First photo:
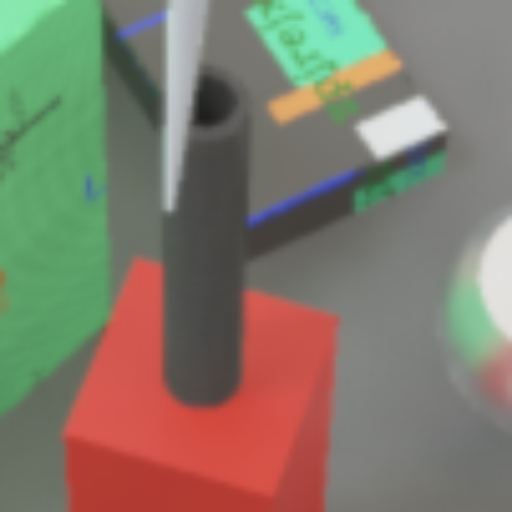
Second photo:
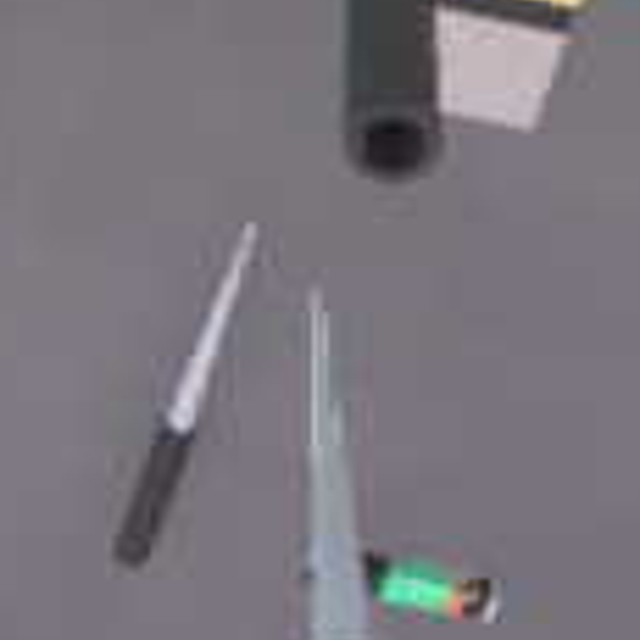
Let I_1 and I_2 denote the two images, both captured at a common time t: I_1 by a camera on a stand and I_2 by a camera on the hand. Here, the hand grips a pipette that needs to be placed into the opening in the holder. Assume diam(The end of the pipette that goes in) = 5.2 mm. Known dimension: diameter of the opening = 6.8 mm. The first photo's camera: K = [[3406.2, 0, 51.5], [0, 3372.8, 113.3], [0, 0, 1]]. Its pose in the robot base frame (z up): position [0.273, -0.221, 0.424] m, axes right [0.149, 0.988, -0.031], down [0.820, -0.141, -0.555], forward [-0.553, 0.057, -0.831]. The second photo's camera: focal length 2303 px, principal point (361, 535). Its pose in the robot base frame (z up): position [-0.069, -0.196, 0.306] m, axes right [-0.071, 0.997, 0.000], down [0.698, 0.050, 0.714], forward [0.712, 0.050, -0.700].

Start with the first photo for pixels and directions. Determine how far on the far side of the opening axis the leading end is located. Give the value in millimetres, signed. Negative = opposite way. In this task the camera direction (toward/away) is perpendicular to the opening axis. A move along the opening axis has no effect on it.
-16.8

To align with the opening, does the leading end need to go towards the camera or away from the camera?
Away

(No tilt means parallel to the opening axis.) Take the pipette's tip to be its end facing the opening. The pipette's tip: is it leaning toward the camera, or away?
toward

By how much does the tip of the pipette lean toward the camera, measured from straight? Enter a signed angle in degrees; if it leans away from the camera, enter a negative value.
2.3°
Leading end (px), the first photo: (169, 207)
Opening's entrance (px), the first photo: (206, 101)
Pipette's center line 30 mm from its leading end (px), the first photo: (185, 36)
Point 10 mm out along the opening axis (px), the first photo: (206, 49)
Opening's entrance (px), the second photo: (392, 145)
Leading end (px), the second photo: (315, 293)
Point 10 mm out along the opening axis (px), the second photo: (393, 206)
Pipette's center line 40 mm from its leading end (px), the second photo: (337, 562)
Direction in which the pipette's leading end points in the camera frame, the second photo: [-0.06, -0.69, 0.72]
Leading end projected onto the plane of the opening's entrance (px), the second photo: (316, 264)
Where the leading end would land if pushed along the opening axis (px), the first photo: (169, 231)

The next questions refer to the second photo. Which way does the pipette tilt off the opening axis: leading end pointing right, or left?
Left
